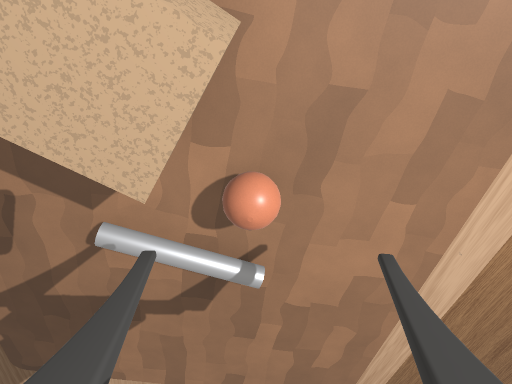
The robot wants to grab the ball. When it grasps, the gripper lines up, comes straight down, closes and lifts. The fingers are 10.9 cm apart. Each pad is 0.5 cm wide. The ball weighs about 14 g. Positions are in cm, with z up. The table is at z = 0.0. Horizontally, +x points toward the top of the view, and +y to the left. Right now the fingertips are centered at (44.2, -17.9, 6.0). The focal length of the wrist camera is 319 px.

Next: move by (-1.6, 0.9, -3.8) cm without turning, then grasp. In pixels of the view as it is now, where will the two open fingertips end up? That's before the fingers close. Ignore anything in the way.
(163, 227) and (339, 229)

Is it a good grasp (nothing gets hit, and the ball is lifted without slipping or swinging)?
No.
